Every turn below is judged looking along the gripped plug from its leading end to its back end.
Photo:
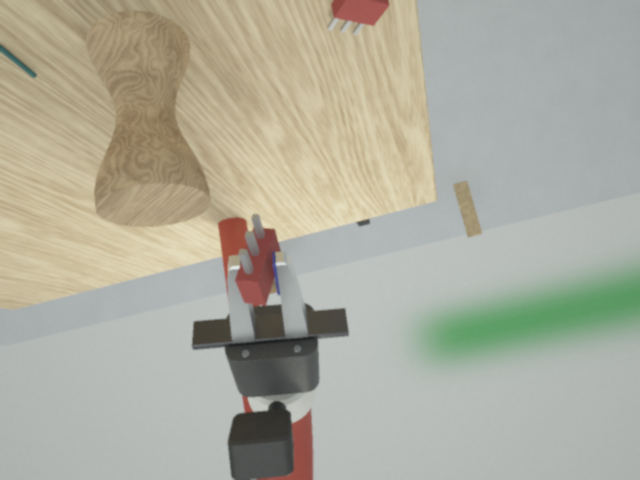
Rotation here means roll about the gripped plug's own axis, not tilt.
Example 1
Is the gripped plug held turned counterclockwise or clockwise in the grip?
Clockwise

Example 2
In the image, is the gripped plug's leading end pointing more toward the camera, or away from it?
Toward

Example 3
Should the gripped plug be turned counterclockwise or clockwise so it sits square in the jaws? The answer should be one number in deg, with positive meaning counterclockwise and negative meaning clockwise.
+17
